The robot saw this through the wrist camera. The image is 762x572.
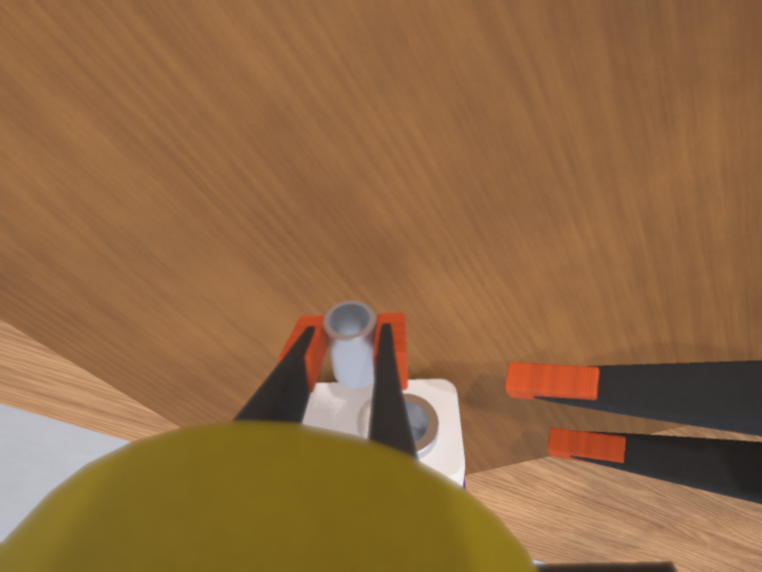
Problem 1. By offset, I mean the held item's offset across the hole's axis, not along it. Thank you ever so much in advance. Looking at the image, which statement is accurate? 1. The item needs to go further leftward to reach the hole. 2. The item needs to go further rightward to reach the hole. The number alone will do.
2
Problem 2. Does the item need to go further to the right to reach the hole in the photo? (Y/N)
Y
